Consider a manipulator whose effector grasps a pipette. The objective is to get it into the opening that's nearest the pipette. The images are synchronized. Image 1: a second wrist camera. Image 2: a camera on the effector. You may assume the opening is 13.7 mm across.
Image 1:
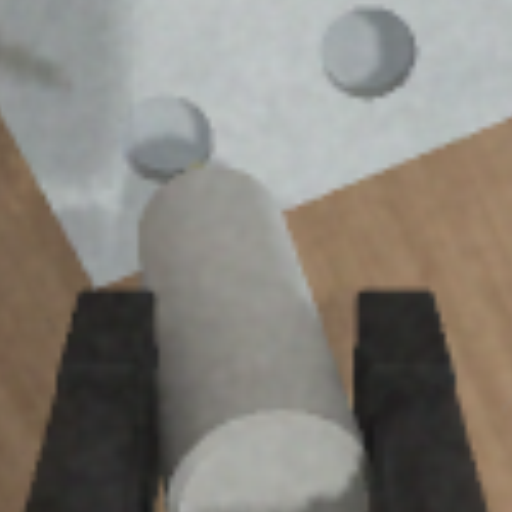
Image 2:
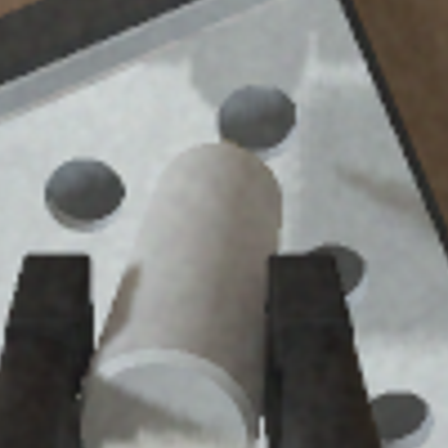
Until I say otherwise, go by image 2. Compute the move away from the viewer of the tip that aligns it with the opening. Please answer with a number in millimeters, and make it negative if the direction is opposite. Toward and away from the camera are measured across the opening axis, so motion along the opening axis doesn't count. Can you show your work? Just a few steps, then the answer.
Image 2: tip at [231, 148], opening at [258, 123]
Image 1: tip at [196, 169], opening at [165, 139]
Let g be the gap along the axis, d the offset away from image 2's camera, and s the offset to the right in image 2
s ≈ -4.8 mm
In image 2 it looks 3.1 mm out along the axis: 0.35 g + 0.94 d + 0.03 s = 3.1
In image 1 it looks 3.4 mm out along the axis: 0.36 g - 0.88 d + 0.31 s = 3.4
Solving: g = 11.5 mm, d = -0.8 mm
So: +0.8
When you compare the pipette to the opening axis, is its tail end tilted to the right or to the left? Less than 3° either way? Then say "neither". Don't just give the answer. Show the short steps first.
Tip at [231, 148]
50 mm back along its center line: [195, 302]
If it were straight, that would be at [249, 304]
The difference has a component of 53.2 px to the left
At about 8.55 px/mm, that's 53.2 / 8.55 = 6.2 mm
Its tail end leans asin(6.2 / 50) = 7° that way, so its tip points to the right
So: Left
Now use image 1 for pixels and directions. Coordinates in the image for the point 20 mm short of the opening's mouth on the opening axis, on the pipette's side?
[156, 193]
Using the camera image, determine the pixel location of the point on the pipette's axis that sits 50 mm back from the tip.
[237, 351]
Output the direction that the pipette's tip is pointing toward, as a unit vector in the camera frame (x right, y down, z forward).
[-0.13, -0.33, 0.94]
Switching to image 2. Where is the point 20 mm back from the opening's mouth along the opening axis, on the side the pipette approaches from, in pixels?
[266, 169]
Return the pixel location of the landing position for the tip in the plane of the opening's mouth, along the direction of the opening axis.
[228, 122]
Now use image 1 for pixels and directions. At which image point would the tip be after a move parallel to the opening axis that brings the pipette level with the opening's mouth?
[199, 140]
